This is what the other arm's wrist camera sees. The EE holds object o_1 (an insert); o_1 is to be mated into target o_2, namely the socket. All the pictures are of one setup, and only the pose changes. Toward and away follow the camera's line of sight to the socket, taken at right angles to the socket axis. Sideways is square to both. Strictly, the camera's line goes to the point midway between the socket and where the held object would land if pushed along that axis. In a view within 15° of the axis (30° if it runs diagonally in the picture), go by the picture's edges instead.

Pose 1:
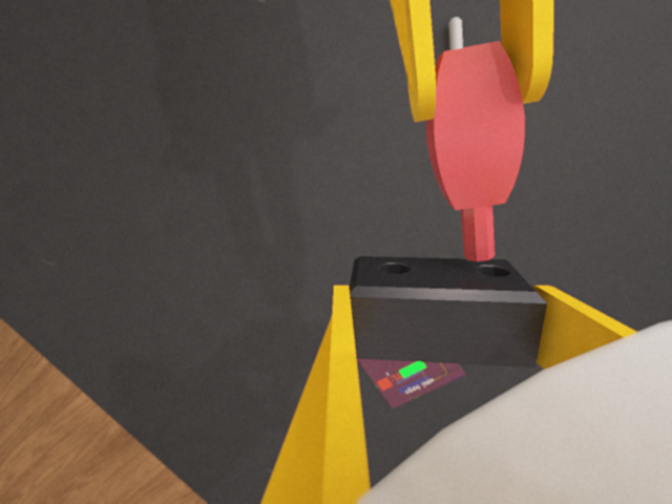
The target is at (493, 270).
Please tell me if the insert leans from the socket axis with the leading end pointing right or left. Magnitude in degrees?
right, 8.5°
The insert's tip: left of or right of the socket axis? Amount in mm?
left, 5 mm

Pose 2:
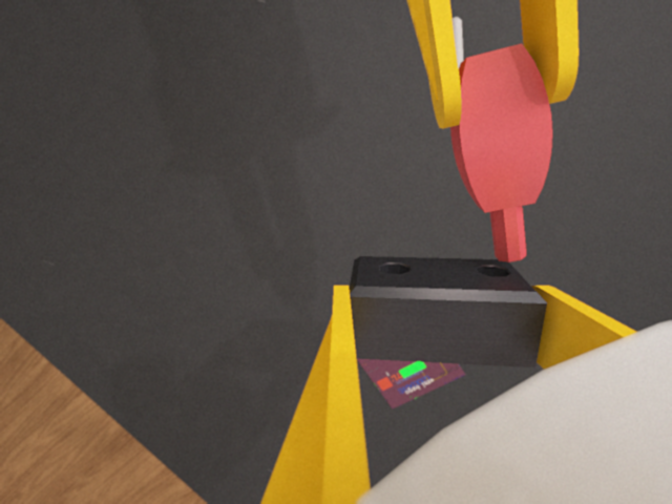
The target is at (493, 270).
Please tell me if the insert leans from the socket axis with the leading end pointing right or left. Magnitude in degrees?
right, 11.9°
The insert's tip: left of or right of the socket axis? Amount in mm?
right, 5 mm
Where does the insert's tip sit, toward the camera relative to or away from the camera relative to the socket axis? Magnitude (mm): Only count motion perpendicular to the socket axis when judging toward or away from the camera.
away, 3 mm

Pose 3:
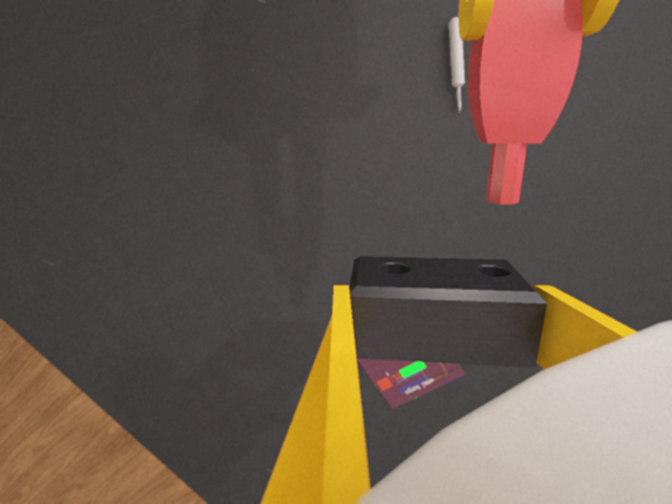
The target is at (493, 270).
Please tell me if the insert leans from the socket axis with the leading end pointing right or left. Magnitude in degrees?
0.0°
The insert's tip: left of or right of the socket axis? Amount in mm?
0 mm
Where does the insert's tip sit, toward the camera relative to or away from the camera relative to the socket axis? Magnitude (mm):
0 mm
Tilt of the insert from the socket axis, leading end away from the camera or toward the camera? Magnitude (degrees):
0.0°

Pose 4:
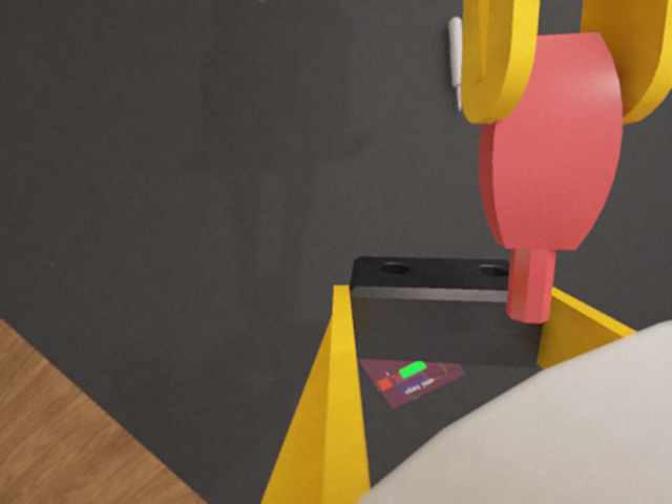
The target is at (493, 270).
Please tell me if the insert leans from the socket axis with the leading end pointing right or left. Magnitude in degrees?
right, 3.1°
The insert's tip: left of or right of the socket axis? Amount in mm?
right, 10 mm
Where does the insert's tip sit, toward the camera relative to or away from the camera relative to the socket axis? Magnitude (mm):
toward, 33 mm
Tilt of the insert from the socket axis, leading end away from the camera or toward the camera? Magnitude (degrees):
toward, 7.2°

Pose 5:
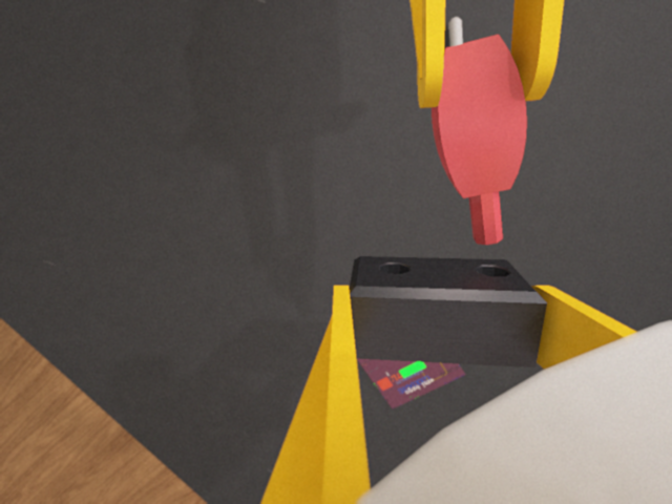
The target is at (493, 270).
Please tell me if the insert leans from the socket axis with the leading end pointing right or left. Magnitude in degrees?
right, 10.8°
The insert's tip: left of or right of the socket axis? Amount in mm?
left, 3 mm
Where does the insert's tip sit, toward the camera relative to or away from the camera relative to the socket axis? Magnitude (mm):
away, 9 mm
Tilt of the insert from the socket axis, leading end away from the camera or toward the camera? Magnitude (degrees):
away, 6.5°

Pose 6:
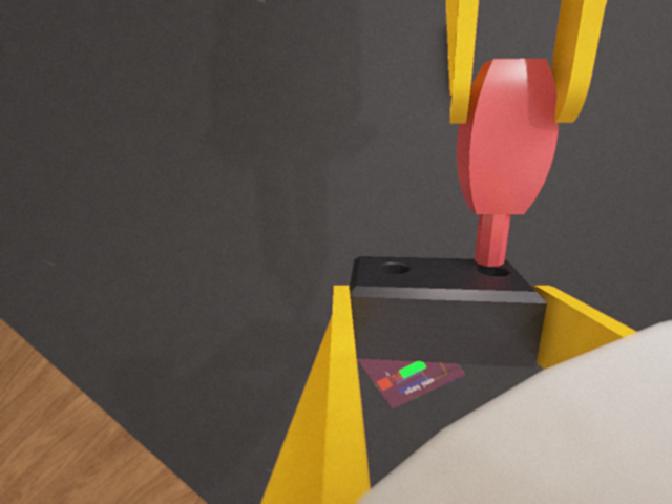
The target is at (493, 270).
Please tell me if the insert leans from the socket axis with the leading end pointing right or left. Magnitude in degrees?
0.0°
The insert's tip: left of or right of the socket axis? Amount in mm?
left, 2 mm
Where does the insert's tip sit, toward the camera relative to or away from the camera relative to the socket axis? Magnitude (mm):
away, 5 mm
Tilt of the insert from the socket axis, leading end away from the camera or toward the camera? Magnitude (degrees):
0.0°
